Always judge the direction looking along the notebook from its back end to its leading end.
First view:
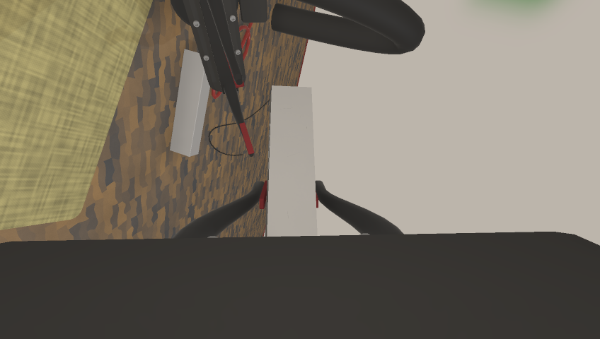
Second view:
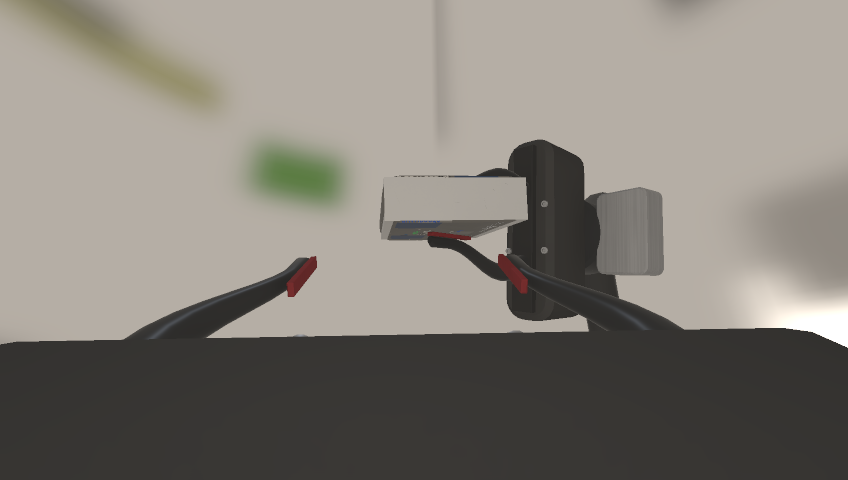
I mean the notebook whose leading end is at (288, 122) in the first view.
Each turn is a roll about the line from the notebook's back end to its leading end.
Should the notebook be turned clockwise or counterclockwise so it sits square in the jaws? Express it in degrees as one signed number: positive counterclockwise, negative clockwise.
+3
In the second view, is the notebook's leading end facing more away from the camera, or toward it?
toward
